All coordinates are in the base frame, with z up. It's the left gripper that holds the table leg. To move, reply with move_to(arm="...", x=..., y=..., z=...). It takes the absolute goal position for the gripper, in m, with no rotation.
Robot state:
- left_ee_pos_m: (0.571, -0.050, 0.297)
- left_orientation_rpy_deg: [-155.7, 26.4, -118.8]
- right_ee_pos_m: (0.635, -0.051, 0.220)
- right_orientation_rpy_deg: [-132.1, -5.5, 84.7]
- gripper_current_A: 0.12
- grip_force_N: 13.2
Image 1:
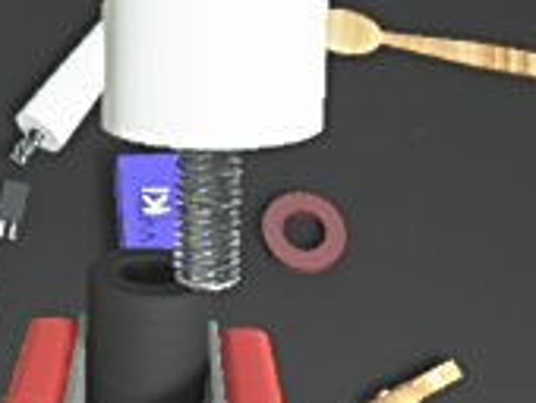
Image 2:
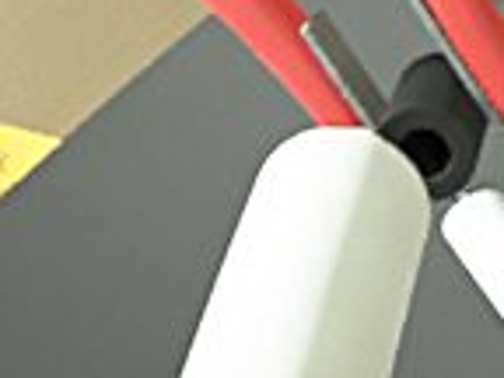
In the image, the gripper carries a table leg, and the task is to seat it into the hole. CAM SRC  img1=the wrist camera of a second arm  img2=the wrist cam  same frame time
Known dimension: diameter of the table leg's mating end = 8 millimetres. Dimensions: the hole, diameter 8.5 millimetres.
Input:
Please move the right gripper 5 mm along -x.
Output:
move_to(arm="right", x=0.630, y=-0.051, z=0.220)
